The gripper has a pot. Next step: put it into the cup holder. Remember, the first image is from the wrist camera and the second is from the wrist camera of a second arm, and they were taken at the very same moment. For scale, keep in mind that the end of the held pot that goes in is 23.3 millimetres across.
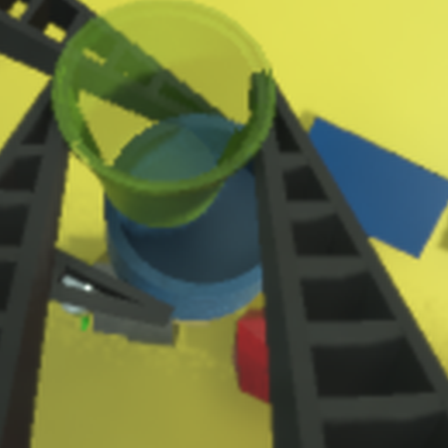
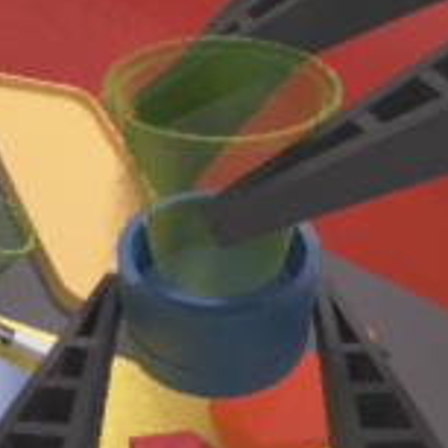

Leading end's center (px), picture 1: (161,172)
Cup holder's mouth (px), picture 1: (202,201)
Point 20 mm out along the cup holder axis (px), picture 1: (212,162)
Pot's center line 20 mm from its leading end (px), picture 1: (162,126)
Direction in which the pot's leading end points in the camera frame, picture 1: [-0.03, 0.56, 0.83]
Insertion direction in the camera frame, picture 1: [-0.06, 0.55, 0.84]
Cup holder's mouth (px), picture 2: (218,244)
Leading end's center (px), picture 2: (219,251)
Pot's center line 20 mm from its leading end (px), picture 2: (220,156)
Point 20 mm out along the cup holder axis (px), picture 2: (220,156)
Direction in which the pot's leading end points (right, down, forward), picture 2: [-0.02, 0.76, 0.65]
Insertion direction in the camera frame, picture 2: [-0.02, 0.78, 0.62]
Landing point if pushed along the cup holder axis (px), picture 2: (218,276)
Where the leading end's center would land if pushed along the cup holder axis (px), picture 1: (159,183)
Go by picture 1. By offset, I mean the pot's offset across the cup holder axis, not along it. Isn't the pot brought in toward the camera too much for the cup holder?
No
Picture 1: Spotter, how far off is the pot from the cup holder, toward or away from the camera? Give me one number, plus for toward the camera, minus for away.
-2.2 mm
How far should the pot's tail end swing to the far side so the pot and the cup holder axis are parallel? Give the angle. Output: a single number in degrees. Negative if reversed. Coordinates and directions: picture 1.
-1
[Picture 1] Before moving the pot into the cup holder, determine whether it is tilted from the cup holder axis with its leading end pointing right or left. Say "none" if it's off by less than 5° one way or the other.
none
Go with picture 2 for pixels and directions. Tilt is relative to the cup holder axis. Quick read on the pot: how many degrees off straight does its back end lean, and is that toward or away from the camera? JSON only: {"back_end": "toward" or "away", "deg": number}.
{"back_end": "toward", "deg": 2}
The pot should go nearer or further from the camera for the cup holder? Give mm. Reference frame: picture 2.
Further, 9.4 mm.
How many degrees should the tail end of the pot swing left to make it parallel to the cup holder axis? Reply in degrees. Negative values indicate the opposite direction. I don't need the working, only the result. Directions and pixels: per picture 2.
0
